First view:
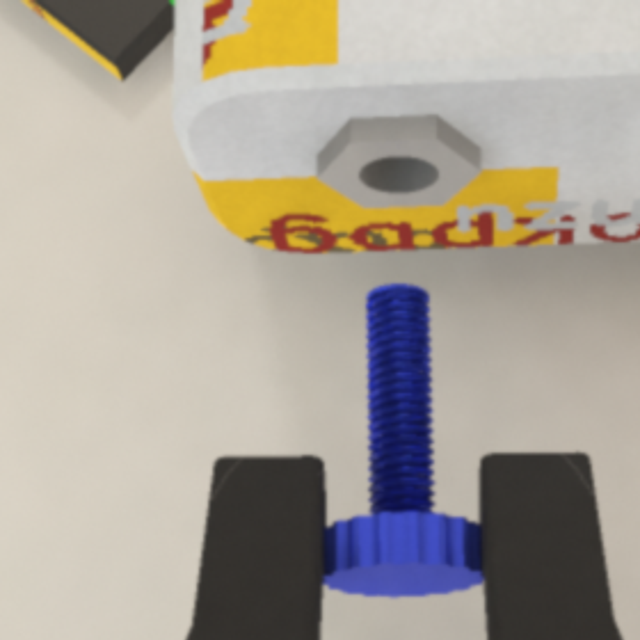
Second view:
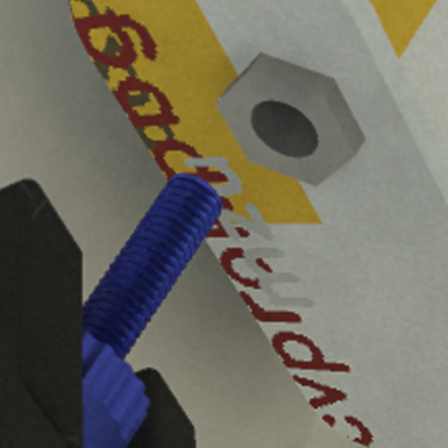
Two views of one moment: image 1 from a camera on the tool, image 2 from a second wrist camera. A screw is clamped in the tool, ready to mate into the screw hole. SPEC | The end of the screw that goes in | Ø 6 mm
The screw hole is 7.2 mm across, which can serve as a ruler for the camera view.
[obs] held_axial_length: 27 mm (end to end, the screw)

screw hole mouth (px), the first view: (399, 175)
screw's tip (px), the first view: (397, 295)
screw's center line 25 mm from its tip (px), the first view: (403, 563)
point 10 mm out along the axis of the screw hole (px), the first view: (400, 279)
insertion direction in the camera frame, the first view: [-0.01, -0.97, 0.23]
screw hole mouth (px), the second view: (284, 129)
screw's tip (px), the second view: (196, 194)
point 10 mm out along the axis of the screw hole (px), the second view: (235, 202)
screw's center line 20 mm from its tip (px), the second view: (90, 351)
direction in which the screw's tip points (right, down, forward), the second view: [0.50, -0.75, 0.44]
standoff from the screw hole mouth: 9.4 mm
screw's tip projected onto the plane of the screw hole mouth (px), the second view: (242, 127)
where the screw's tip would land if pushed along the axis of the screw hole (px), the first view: (396, 199)

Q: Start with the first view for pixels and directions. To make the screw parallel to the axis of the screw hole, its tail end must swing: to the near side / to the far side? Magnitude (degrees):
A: 0°

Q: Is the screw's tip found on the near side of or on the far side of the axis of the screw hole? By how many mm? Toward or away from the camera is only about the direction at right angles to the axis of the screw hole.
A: far side, 4.8 mm

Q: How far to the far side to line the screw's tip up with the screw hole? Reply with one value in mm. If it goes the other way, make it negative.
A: -4.8

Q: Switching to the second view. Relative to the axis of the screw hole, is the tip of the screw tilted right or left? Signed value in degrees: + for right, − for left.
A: 0

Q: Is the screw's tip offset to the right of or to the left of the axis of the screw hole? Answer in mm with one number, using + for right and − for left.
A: -3.4

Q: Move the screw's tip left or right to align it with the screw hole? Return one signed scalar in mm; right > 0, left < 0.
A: 3.4

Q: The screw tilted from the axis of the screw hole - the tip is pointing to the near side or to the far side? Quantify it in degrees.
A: 0°
